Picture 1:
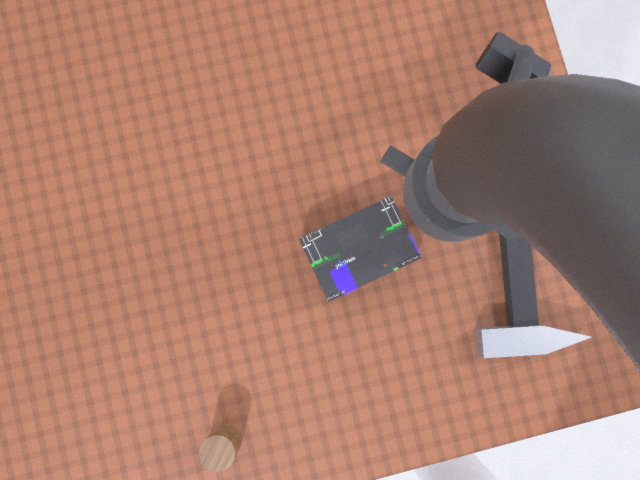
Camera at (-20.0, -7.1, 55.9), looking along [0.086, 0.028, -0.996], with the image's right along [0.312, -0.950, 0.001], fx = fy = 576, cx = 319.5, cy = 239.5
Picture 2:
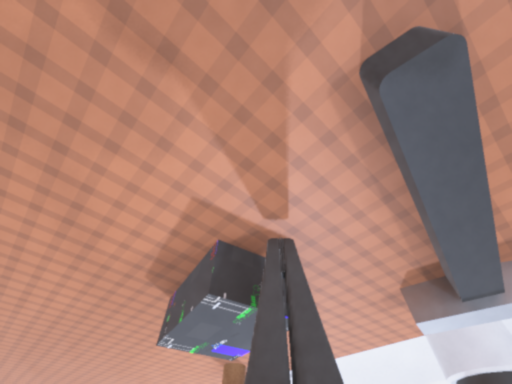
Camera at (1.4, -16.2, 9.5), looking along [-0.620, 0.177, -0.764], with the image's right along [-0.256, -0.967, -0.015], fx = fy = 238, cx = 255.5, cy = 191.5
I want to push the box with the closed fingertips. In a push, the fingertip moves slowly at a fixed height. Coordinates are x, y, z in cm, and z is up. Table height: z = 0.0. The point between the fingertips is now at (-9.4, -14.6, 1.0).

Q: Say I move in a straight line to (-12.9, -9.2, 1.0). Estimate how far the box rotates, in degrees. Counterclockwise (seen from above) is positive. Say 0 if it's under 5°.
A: 25
